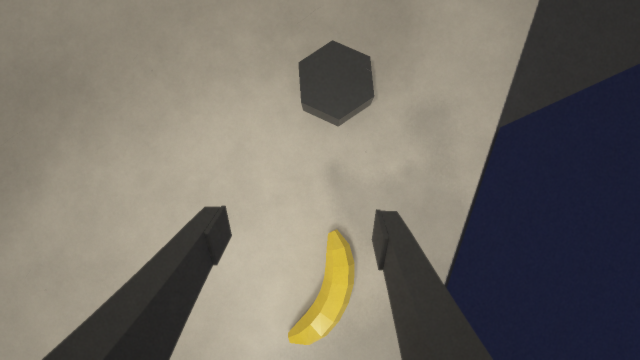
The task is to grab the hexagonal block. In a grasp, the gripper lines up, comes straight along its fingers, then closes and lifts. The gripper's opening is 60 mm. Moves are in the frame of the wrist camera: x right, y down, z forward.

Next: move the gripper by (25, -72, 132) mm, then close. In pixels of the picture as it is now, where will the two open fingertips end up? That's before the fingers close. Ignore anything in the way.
(306, 122) and (370, 123)

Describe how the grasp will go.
The fingers miss it, and close on air.
